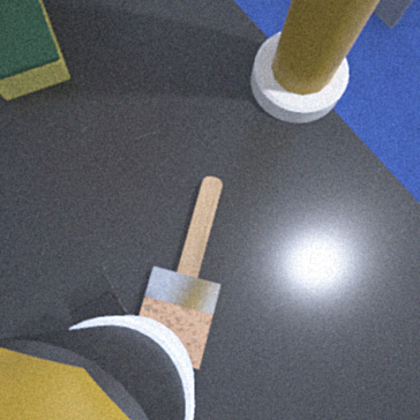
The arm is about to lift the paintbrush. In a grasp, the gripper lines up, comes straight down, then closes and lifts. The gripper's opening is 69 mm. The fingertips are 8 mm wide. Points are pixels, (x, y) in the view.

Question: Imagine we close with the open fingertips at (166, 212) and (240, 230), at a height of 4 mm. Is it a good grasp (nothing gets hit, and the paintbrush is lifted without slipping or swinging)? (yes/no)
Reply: yes
